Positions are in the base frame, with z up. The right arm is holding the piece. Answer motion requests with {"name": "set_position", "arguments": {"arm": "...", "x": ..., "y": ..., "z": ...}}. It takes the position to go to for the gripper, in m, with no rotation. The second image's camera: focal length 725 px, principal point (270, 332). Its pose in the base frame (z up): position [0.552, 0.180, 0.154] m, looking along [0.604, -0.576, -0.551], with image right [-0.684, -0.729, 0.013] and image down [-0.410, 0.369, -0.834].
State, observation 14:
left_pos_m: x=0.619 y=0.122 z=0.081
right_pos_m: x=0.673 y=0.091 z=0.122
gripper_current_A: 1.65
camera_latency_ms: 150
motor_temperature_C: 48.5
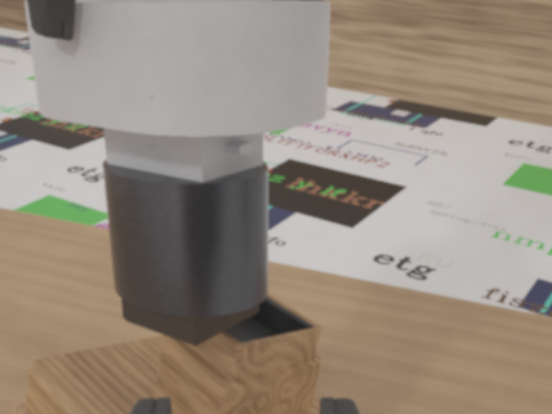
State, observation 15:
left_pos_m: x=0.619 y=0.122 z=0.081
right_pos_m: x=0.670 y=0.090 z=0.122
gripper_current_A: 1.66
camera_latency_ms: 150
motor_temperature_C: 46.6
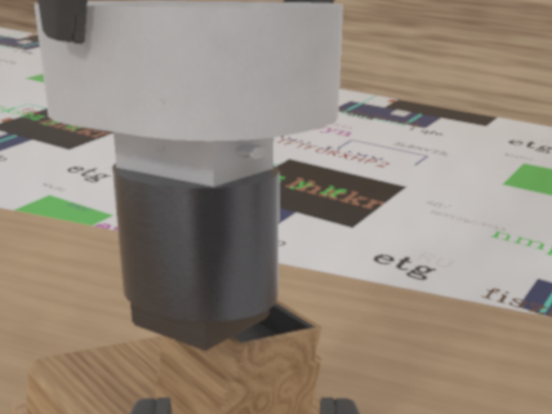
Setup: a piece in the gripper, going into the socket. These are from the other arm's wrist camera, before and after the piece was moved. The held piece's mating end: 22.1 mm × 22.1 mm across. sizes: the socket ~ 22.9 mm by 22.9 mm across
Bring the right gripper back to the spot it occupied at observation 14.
{"name": "set_position", "arguments": {"arm": "right", "x": 0.673, "y": 0.091, "z": 0.122}}
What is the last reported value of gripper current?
1.66 A
